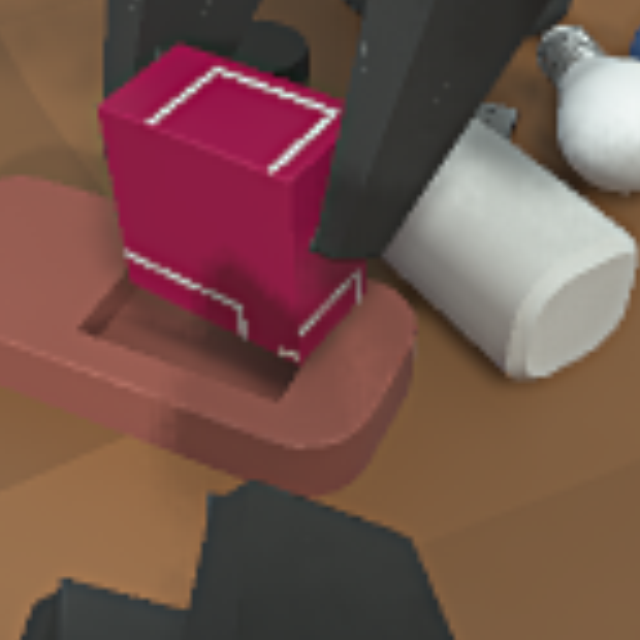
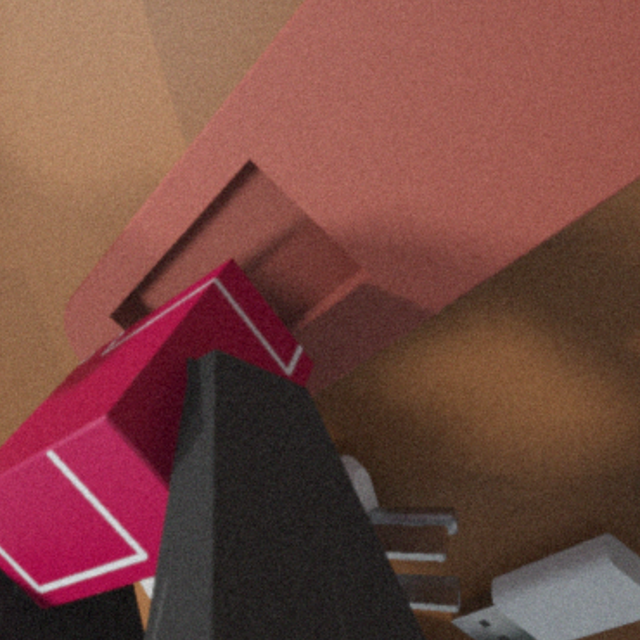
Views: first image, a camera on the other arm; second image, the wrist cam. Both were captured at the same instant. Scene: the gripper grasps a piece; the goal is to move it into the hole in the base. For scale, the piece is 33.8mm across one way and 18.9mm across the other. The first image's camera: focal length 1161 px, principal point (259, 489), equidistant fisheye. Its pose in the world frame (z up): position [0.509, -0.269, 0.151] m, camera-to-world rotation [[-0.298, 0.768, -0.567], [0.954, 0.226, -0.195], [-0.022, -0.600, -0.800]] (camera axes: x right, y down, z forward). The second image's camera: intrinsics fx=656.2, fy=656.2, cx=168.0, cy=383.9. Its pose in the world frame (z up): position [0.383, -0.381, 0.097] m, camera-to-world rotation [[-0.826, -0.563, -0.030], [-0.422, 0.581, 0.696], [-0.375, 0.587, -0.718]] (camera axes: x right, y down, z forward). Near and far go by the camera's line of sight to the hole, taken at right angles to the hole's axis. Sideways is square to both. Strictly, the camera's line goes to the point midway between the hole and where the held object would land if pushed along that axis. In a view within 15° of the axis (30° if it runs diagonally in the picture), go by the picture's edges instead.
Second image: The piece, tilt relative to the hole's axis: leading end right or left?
Right
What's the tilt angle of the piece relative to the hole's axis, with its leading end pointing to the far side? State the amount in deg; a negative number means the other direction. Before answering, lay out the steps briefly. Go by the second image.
If it were straight, the piece would be seen about 41° from end-on
It's seen about 40° from end-on
Its back end leans 41 - 40 = 1° to the near side, so its leading end points to the far side
Answer: 1
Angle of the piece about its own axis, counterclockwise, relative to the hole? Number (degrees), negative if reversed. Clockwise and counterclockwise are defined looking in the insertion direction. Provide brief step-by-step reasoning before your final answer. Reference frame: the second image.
Across its leading end, its midline runs from (150, 312) to (227, 406)
Matched to the hole, that would run from (144, 317) to (233, 402)
So it's rolled about 9° clockwise
Answer: -9
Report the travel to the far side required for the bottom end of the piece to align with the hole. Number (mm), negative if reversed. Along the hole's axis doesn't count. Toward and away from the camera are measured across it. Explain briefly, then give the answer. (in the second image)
The second image: leading end at (189, 360), hole at (225, 298)
The first image: leading end at (247, 288), hole at (207, 319)
Let g be the gap along the axis, d the offset away from the second image's camera, and s the offset to the right in the second image
s ≈ 0.3 mm
In the second image it looks 10.8 mm out along the axis: 0.58 g + 0.82 d = 10.8
In the first image it looks 4.6 mm out along the axis: 0.71 g - 0.23 d + 0.66 s = 4.6
Solving: g = 8.5 mm, d = 7.1 mm
Answer: -7.1
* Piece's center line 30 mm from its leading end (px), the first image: (233, 142)
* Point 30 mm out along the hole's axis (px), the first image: (196, 179)
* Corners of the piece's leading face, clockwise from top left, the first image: (131, 284), (201, 219), (367, 293), (300, 367)
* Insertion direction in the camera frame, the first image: [0.02, 0.60, 0.80]
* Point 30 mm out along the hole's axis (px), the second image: (149, 420)
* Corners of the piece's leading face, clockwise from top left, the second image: (84, 358), (232, 256), (315, 363), (156, 441)
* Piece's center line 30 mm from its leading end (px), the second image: (96, 491)
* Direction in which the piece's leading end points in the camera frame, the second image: [0.40, -0.55, 0.74]
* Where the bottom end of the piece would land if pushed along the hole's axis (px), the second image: (208, 331)
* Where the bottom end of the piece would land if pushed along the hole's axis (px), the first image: (249, 325)
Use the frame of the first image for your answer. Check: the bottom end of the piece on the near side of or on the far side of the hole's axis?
Near side
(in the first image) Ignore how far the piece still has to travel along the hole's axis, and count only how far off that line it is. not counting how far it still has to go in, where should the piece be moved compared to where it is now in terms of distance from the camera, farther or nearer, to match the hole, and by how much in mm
farther, 1.9 mm
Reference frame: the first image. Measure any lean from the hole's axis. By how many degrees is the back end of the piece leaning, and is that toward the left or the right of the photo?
2°, toward the left.
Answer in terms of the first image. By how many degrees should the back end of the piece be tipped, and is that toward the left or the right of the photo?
2°, toward the right.
